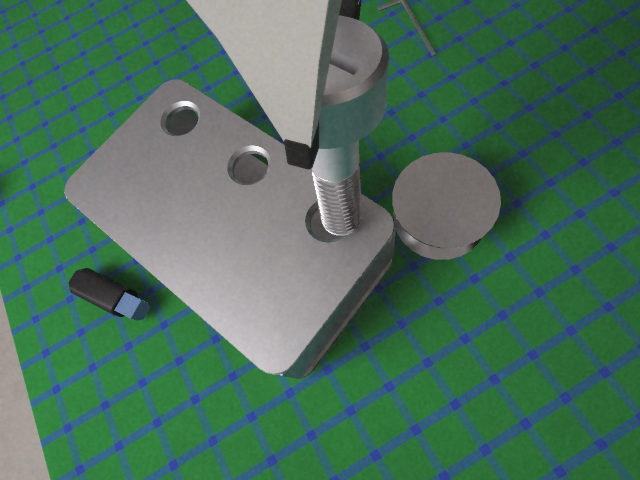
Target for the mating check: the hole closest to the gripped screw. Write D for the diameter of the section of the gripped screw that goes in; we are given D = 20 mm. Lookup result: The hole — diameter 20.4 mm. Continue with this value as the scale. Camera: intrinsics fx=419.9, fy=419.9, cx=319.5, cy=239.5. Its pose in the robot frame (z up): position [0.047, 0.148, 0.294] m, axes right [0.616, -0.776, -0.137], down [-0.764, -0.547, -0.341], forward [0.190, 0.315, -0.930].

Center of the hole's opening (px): [329, 219]
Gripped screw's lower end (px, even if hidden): [341, 218]
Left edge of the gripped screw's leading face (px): [323, 223]
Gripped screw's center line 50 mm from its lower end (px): [333, 153]
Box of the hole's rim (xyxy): [309, 201, 349, 238]
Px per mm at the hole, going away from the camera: 1.8
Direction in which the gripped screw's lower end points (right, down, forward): [0.10, 0.46, 0.88]
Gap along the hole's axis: 3 mm
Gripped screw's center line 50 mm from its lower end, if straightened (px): [329, 167]
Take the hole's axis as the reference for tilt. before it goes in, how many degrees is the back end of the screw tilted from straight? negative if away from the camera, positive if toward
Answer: -7°
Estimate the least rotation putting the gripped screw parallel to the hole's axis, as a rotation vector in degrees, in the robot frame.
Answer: [3, -7, 0]
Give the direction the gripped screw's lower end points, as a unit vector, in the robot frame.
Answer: [-0.13, -0.05, -0.99]
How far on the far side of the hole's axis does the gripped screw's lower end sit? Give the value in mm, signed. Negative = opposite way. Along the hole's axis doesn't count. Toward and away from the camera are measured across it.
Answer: -3
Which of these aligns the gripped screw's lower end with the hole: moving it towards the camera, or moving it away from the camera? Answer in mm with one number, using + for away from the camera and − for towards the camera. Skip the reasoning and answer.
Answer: 3
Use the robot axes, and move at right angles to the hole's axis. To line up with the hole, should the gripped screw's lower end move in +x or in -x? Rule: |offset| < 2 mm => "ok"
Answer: -x
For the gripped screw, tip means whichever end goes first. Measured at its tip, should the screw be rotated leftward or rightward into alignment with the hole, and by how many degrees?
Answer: Rightward, 4°
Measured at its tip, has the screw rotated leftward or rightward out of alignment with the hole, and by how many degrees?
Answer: Leftward, 4°
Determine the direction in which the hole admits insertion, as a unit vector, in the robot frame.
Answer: [0.00, 0.00, -1.00]
